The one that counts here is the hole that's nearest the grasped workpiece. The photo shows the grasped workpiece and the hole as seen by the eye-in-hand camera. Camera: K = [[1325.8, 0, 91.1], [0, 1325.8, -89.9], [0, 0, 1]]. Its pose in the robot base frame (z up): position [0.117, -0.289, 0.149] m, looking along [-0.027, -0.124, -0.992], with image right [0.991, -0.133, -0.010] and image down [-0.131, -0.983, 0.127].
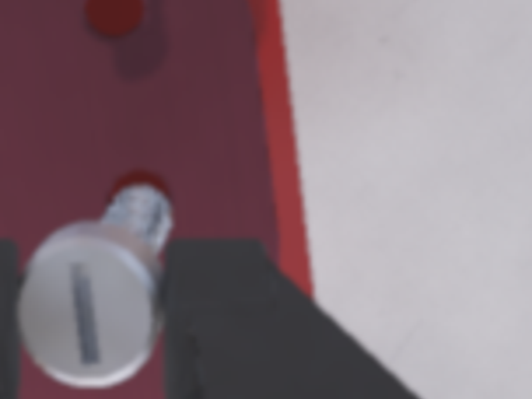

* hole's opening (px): (140, 200)
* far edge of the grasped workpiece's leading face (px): (143, 244)
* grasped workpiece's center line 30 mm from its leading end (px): (87, 309)
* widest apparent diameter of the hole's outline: 59 px
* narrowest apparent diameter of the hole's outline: 57 px
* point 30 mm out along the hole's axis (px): (149, 324)
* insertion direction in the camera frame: [0.01, -0.13, 0.99]
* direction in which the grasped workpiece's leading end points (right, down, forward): [0.18, -0.01, 0.98]
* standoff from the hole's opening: 8.4 mm
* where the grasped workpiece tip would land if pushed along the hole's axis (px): (139, 186)
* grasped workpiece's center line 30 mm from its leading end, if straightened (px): (152, 354)
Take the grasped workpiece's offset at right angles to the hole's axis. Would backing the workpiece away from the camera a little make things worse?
No
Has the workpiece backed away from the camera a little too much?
No
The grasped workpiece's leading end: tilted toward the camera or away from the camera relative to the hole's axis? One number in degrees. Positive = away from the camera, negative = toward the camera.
7
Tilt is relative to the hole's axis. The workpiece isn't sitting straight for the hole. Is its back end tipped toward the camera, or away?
Toward
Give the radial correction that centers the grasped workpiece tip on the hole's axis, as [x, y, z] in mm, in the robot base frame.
[-0.2, -1.5, 0.0]
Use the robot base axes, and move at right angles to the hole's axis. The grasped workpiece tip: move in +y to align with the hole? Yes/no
no
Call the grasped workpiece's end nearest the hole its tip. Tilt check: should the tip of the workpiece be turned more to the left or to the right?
left
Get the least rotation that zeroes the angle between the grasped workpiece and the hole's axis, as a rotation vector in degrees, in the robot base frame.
[8, 9, 0]
